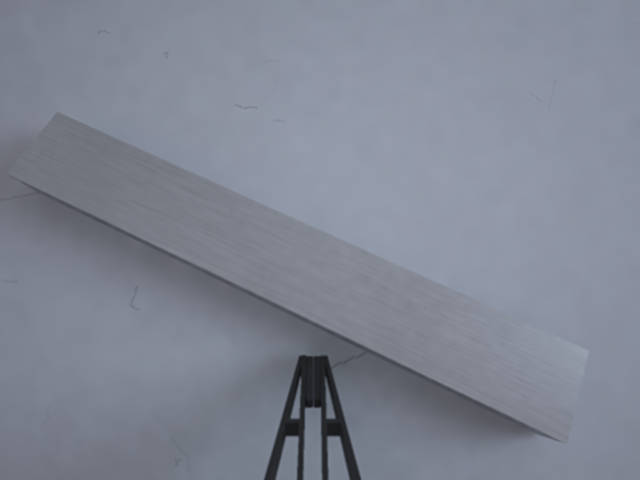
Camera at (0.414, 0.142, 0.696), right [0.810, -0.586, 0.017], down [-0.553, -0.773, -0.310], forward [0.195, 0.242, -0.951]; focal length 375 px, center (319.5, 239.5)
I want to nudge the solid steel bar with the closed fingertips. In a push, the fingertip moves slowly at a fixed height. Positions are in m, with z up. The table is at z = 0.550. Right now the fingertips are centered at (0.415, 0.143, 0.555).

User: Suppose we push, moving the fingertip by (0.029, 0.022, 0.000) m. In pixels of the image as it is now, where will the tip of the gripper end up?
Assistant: (340, 266)

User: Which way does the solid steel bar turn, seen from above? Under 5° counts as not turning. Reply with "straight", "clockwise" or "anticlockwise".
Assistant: anticlockwise

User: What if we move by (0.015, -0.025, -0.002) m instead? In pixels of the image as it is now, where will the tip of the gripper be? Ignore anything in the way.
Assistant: (390, 394)

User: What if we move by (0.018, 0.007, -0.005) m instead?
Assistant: (340, 314)

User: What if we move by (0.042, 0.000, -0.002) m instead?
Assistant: (402, 292)
